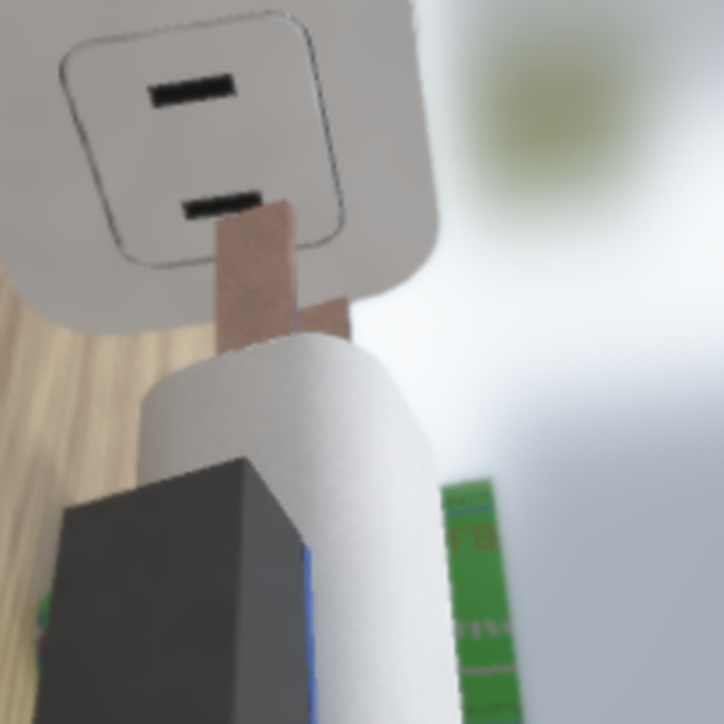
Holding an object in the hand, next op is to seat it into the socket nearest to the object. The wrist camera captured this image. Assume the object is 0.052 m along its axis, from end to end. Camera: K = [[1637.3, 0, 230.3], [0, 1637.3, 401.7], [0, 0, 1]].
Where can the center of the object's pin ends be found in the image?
x=285, y=261
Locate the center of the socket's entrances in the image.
x=208, y=150
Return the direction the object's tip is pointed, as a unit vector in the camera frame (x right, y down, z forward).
[0.00, -0.78, 0.63]
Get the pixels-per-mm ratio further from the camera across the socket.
9.2
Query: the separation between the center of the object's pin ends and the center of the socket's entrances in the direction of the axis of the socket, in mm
8.7
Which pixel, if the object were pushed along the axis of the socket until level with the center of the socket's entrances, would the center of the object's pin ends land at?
x=283, y=192
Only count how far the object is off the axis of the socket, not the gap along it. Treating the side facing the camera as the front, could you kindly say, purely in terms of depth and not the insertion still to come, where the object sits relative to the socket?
Behind it
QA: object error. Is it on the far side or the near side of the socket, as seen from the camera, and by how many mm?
Far side, 4.8 mm
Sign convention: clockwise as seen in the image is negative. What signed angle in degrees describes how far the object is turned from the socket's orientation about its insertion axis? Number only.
13.1
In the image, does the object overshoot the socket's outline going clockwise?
No.
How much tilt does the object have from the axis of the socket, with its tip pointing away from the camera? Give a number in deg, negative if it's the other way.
-3.0
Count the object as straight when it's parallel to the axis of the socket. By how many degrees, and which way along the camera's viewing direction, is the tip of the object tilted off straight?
3.0° toward the camera
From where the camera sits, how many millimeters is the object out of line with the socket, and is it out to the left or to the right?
6.4 mm, to the right
